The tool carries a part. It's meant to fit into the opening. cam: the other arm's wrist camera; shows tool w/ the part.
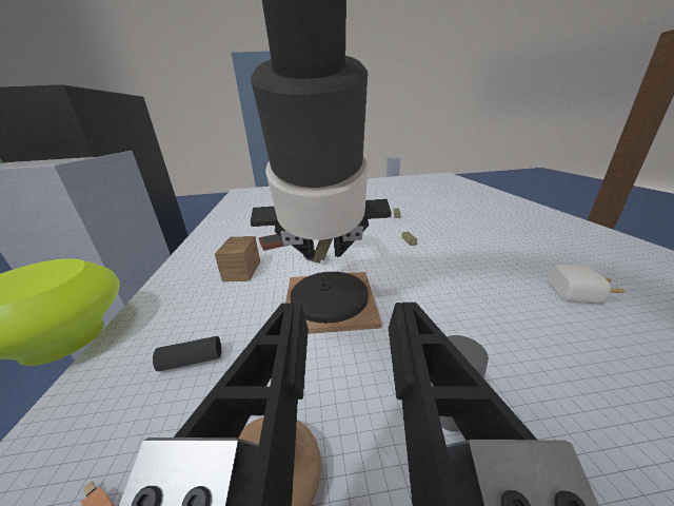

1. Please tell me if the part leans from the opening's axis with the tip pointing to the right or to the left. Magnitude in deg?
Left, 26°
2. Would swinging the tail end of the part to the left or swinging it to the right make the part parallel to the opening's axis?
Left
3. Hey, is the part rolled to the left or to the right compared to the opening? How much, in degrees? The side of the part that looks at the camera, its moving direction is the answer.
Hard to tell from this view: somewhere between 37° left and 28° right. A closer look or another angle would help.
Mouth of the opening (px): (323, 284)
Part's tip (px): (316, 262)
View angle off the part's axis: 75°
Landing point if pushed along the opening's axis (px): (319, 285)
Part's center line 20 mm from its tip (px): (324, 244)
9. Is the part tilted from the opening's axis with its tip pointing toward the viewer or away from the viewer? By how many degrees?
Toward, 12°
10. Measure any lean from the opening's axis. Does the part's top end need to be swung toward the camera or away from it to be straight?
The top end needs to be swung toward the camera.
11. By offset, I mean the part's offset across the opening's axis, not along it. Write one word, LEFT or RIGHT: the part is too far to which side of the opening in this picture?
LEFT
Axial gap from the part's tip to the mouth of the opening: 27.4 mm
